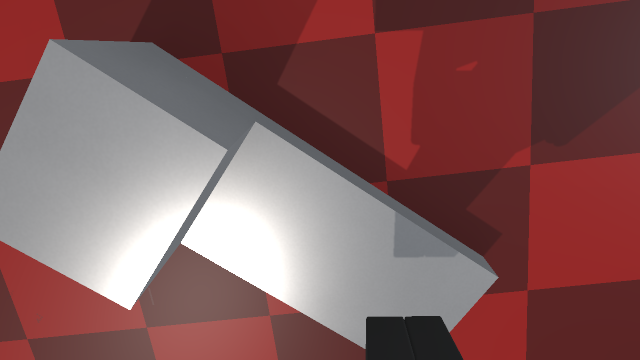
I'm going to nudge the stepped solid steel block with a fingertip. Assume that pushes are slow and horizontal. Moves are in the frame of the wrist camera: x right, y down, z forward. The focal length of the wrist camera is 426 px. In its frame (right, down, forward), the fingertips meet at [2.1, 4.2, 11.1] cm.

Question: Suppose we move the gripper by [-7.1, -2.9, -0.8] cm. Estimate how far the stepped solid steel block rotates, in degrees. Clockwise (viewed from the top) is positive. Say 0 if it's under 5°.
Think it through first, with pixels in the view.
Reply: The push goes from [402, 342] to [112, 235].
In the view, it goes mostly left.
The center of mass is at [229, 199]. Projected to the push's height, it's at [207, 233].
The push's line passes below the center of mass.
Pushing left, below the center of mass, turns it clockwise.
Answer: 9

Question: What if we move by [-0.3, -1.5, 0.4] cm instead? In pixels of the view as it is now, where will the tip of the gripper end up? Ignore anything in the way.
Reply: [387, 281]

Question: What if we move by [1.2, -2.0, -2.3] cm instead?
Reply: [482, 290]

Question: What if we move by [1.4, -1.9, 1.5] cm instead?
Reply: [439, 260]

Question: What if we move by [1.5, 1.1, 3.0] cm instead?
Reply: [429, 342]
